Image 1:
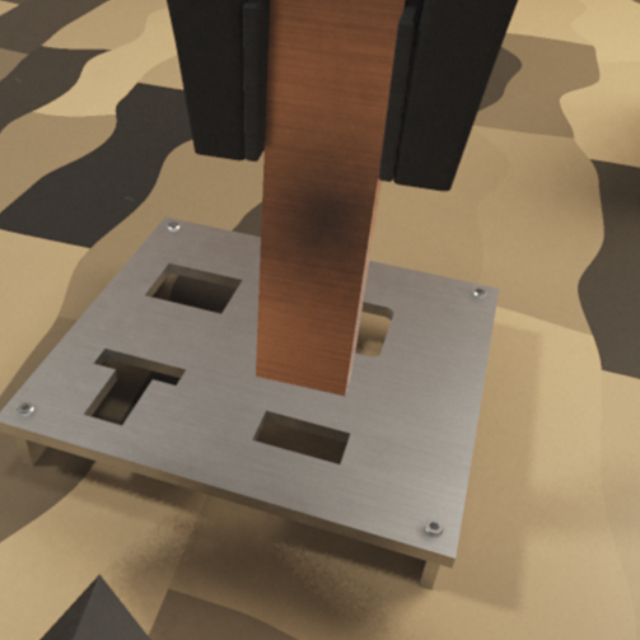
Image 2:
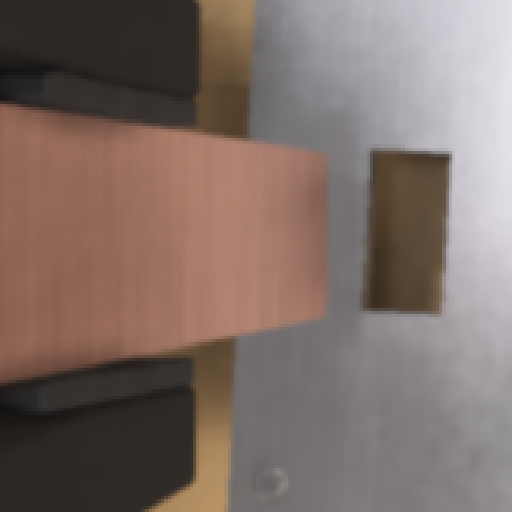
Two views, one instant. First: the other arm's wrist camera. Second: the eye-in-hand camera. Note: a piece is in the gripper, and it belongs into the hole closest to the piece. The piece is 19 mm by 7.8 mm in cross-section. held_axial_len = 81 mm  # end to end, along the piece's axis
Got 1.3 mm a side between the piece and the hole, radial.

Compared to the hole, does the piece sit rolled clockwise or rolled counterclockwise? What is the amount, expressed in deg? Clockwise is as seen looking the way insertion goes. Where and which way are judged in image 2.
3 degrees counterclockwise
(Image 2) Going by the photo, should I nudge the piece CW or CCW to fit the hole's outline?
Nudge it 3° CW.
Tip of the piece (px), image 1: (303, 378)
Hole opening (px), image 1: (301, 436)
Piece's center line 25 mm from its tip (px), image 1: (313, 282)
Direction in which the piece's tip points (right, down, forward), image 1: [-0.03, 0.76, 0.65]
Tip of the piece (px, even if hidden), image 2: (294, 234)
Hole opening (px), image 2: (406, 231)
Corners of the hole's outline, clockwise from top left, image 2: (370, 148), (451, 152), (442, 315), (361, 311)
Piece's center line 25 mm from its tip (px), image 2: (220, 236)
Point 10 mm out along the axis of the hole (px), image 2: (388, 232)
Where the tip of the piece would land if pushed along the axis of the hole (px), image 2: (353, 233)
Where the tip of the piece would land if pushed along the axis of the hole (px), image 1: (295, 458)
